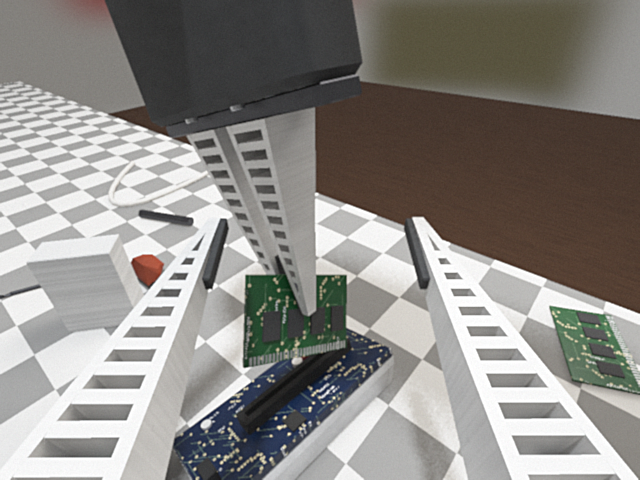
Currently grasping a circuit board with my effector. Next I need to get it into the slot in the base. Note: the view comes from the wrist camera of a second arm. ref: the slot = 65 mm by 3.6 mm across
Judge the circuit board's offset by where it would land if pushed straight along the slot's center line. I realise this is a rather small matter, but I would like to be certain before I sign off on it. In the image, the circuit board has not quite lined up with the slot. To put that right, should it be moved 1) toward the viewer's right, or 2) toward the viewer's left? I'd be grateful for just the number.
2

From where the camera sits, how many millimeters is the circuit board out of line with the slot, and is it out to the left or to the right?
4.1 mm, to the right

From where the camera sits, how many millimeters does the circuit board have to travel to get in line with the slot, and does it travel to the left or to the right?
4.1 mm, to the left

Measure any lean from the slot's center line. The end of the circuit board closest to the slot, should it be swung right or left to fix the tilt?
It should be swung right.

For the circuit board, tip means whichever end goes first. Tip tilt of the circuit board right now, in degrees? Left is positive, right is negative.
+19°

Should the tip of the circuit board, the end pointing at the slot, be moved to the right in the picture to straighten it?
Yes

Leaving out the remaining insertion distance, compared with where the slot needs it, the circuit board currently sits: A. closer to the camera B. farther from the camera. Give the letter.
A

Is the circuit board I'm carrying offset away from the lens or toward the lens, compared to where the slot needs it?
It's offset toward the lens.

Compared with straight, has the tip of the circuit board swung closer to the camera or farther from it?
closer

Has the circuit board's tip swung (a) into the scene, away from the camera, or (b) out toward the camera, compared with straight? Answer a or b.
b
